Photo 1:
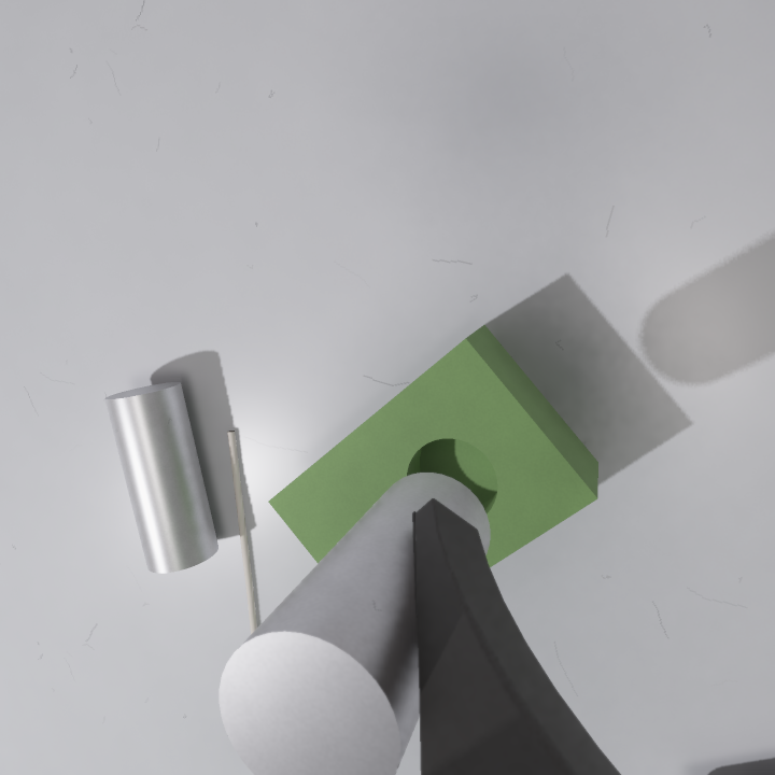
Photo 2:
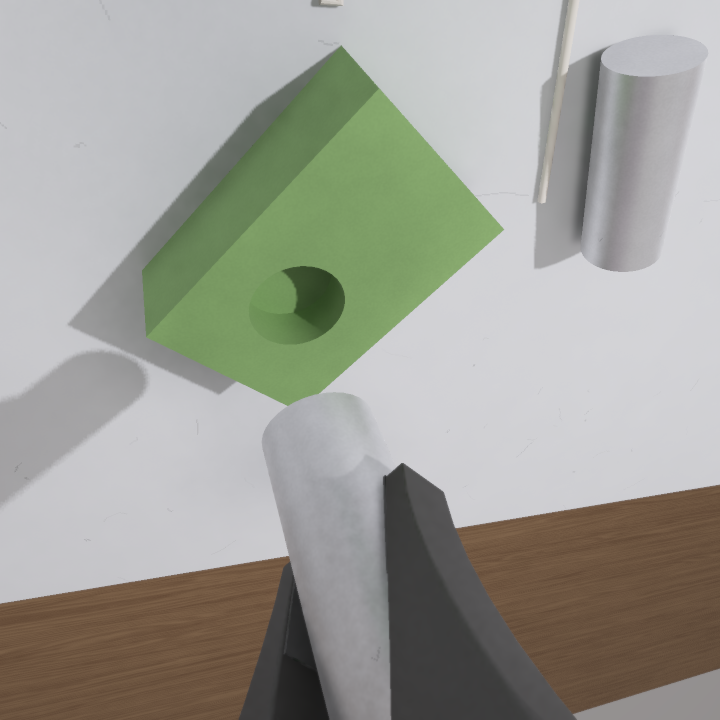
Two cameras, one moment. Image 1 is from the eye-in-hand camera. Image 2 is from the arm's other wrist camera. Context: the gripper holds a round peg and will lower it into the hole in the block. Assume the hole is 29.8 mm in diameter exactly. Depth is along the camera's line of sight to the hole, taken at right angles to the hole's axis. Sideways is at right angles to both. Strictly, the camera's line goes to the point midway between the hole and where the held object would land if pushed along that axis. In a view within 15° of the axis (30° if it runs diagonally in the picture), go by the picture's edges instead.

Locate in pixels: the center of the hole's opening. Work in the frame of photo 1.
[451, 483]

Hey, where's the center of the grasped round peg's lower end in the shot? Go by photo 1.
[432, 528]

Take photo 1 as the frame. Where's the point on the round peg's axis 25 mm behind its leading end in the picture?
[402, 574]

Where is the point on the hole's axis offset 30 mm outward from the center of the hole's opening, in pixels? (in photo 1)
[428, 521]

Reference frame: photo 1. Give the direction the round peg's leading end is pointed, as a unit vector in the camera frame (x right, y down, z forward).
[0.32, -0.19, 0.93]

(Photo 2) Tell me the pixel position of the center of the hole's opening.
[297, 307]

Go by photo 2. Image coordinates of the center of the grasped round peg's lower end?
[318, 432]

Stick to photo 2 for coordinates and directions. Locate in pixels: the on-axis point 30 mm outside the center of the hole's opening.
[321, 374]

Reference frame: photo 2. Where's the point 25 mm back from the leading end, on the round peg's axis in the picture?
[346, 515]

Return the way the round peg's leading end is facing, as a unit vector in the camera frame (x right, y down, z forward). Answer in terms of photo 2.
[-0.30, -0.68, 0.67]

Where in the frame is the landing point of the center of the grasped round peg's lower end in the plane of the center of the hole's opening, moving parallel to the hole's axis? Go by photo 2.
[283, 323]

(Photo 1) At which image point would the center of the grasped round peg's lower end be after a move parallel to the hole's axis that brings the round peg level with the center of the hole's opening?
[466, 469]

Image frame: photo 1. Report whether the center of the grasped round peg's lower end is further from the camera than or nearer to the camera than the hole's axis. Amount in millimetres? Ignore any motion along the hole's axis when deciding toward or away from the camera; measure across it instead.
6.8 mm nearer

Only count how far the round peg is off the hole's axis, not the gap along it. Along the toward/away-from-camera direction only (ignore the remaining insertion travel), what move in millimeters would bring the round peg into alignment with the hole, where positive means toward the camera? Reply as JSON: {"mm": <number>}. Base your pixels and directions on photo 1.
{"mm": -6.8}

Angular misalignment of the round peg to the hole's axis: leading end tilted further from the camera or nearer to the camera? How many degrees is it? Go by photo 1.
1° further

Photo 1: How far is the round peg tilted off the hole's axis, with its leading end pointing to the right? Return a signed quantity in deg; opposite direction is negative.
1

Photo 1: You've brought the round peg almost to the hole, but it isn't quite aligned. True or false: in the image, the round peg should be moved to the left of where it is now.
True

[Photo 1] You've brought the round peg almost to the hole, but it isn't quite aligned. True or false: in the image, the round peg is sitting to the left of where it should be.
False

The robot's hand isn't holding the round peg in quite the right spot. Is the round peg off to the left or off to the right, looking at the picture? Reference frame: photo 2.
It's off to the left.

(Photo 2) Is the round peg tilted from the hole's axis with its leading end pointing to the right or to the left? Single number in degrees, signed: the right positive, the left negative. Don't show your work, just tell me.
-1
